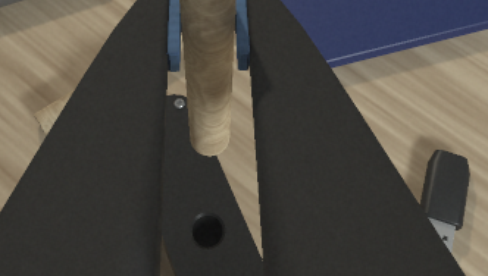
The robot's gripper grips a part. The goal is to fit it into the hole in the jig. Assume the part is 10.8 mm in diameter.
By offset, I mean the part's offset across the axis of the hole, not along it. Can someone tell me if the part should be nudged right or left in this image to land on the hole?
It should be nudged left.
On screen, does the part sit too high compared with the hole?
Yes
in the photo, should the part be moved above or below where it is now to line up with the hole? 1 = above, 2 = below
2
